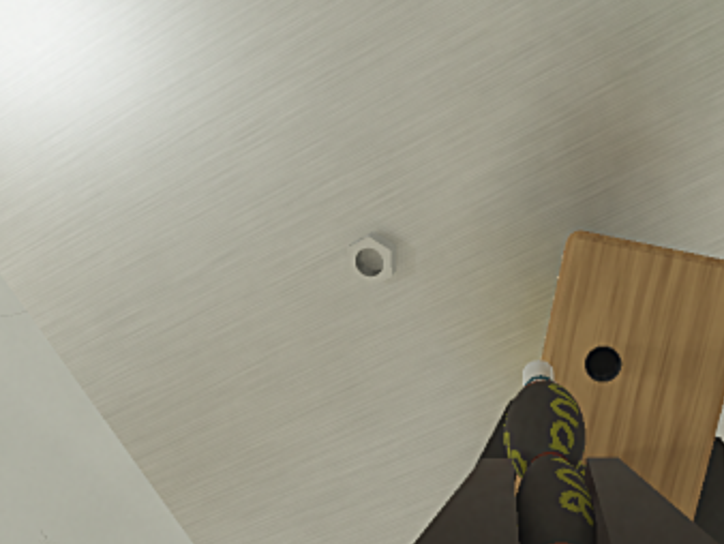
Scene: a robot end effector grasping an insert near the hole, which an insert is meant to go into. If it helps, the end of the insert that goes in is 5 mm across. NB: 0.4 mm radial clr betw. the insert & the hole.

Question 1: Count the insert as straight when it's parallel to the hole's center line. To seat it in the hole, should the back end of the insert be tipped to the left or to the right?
left
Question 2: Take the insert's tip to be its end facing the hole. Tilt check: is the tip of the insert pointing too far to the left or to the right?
left
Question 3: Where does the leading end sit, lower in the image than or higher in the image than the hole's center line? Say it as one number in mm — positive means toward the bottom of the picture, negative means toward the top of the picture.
1
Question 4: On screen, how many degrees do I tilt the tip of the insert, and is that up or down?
18.2°, down
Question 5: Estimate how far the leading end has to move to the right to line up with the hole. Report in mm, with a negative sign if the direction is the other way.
11
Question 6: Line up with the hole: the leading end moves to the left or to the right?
Right
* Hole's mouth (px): (603, 364)
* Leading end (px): (538, 374)
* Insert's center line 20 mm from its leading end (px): (545, 436)
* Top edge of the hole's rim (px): (603, 347)
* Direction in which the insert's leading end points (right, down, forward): [-0.01, -0.52, 0.86]
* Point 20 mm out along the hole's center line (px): (609, 380)
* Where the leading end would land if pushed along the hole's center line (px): (539, 366)
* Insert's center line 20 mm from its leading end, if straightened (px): (535, 392)
